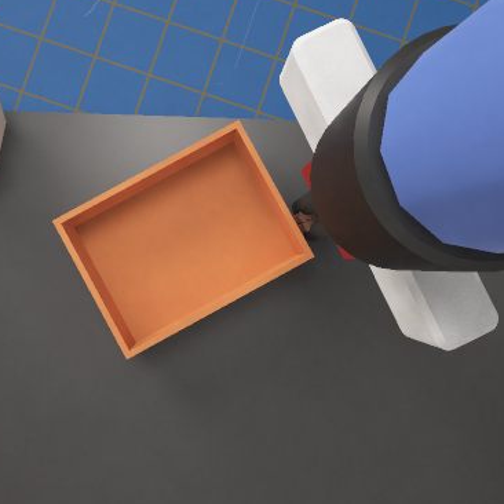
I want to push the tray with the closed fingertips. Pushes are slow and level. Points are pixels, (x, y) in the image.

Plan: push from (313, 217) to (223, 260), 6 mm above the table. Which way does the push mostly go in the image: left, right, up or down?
left

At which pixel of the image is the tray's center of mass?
(184, 240)

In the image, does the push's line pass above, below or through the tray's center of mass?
Below it

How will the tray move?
It slides, and turns clockwise by about 15° (seen from above).
